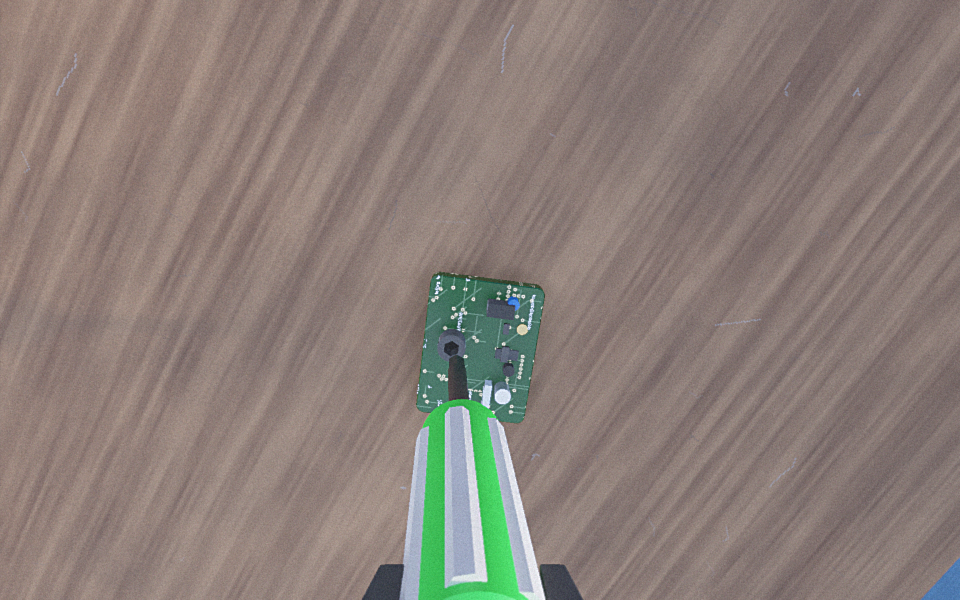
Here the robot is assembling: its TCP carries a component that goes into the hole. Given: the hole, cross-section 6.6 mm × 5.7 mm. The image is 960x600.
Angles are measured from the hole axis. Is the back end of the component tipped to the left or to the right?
right
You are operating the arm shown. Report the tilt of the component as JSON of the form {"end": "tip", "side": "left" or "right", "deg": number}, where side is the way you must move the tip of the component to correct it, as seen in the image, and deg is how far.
{"end": "tip", "side": "right", "deg": 3}
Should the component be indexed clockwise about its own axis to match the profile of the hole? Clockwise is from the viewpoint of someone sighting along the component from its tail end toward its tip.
yes
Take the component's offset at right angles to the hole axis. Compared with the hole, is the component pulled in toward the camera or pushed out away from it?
Pulled in
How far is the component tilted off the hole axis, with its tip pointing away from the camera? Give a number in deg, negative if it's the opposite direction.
3
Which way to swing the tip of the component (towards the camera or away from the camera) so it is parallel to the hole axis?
towards
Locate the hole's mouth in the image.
x=451, y=348
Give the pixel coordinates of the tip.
x=456, y=362
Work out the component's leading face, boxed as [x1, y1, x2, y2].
[448, 354, 464, 370]
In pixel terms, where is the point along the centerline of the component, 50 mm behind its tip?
x=460, y=419
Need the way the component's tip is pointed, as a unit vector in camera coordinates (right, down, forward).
[-0.05, -0.20, 0.98]
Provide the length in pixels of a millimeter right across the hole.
2.5
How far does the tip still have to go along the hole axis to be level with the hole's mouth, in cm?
2.05 cm
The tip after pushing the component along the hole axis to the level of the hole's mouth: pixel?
x=457, y=343
